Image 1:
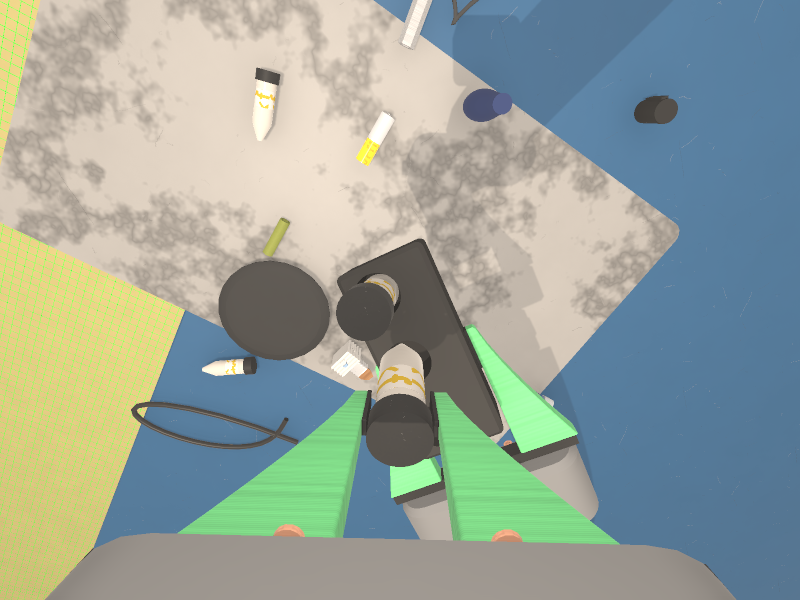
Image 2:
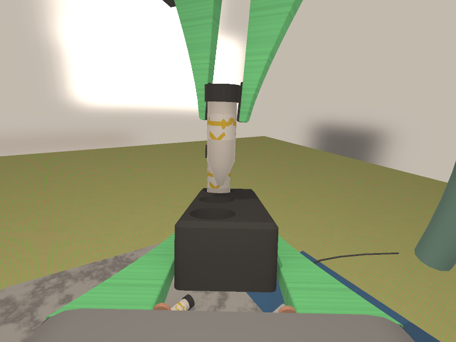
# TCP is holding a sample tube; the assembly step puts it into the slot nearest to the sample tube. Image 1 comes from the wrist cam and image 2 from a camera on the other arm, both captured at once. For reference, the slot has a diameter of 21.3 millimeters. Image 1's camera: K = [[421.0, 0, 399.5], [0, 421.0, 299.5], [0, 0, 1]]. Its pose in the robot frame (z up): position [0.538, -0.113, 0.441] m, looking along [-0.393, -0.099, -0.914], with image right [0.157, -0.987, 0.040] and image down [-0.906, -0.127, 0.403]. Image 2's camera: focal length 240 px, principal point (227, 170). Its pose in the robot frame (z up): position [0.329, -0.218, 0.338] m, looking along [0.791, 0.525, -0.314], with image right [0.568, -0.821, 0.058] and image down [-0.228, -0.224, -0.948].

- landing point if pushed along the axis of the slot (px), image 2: (220, 196)
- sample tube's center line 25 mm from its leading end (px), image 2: (221, 145)
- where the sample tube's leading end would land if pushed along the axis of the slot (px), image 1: (403, 342)
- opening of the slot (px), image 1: (408, 362)
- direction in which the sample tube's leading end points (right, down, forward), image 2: [-0.03, 0.97, 0.25]
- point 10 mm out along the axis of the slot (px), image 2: (216, 182)
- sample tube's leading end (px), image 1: (401, 348)
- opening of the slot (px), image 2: (216, 199)
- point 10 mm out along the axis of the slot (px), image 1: (406, 370)
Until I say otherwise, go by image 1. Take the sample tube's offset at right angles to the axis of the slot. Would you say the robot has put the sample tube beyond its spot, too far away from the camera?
No
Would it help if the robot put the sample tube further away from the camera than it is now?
Yes
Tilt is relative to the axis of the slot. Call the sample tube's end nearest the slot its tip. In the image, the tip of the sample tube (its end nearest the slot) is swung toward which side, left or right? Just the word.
left
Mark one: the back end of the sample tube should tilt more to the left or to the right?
left
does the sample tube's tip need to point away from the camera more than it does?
yes
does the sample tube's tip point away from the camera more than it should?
no
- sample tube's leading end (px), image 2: (220, 184)
